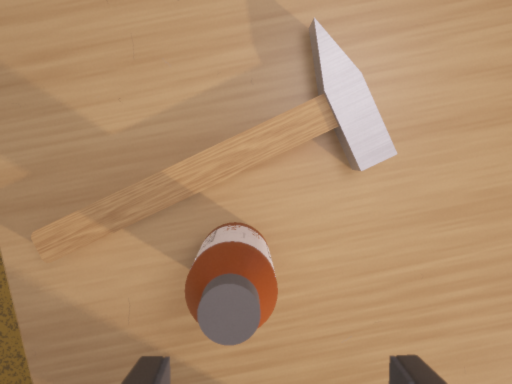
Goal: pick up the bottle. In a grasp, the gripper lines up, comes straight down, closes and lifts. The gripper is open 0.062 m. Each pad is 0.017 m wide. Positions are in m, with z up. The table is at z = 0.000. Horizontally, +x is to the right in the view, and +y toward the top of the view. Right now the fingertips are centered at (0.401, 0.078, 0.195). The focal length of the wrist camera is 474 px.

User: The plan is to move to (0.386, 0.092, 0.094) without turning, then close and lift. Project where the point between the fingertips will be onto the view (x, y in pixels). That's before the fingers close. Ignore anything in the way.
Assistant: (233, 259)

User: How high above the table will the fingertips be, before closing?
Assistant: 0.094 m

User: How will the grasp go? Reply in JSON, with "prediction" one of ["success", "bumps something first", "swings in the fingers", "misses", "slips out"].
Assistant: {"prediction": "slips out"}

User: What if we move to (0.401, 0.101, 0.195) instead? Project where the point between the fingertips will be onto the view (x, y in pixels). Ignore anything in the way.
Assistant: (280, 306)

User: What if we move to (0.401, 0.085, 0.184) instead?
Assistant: (277, 344)
